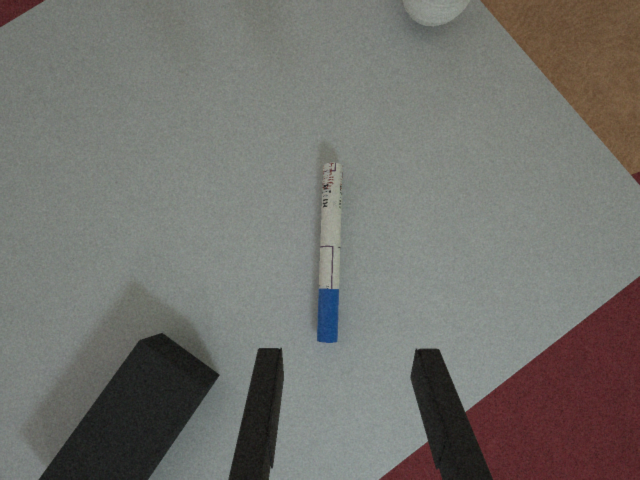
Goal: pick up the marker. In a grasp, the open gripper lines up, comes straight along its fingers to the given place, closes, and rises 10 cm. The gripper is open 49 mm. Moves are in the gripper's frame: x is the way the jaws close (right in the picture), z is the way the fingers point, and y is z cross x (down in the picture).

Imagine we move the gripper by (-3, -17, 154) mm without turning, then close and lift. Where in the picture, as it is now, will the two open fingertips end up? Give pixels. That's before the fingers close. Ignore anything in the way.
(298, 187) and (362, 187)

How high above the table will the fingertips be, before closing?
24 mm

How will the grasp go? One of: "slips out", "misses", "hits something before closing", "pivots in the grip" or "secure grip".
misses

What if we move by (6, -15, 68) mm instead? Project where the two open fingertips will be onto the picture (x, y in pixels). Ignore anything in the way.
(305, 242) and (396, 243)

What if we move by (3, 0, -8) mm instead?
(289, 379) and (426, 380)

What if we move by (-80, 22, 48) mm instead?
(147, 320) and (237, 321)

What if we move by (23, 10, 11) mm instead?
(341, 359) and (457, 359)

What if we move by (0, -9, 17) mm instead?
(286, 313) and (405, 313)

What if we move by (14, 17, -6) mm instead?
(318, 407) and (446, 407)

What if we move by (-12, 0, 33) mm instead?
(264, 306) and (369, 307)

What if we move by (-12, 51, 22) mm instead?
(270, 398) and (366, 399)
